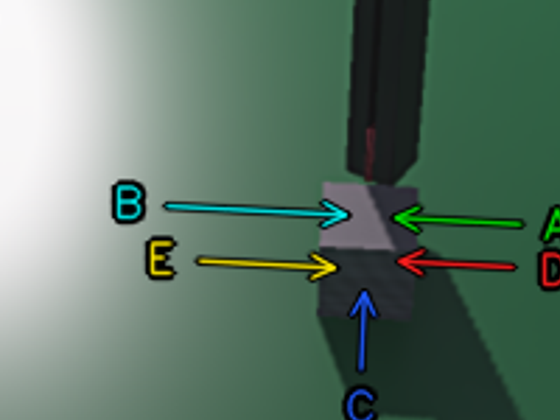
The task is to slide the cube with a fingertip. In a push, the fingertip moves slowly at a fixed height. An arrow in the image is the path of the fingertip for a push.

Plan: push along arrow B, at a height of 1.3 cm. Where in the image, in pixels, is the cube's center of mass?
[367, 251]

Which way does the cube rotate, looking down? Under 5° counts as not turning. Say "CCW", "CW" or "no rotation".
CW
